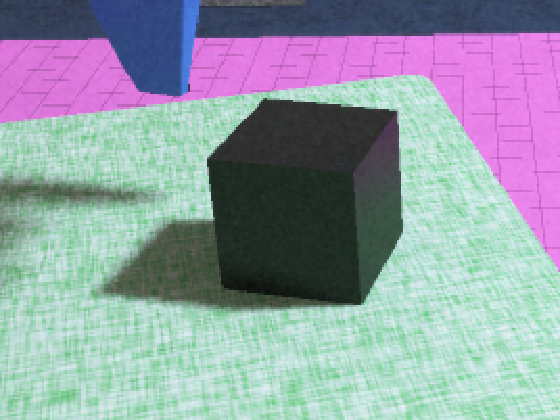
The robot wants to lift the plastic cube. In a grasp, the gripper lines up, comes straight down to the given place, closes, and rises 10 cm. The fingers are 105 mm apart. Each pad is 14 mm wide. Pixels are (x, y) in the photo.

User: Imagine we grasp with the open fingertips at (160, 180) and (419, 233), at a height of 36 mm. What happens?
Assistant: It's held firmly, and lifts cleanly.
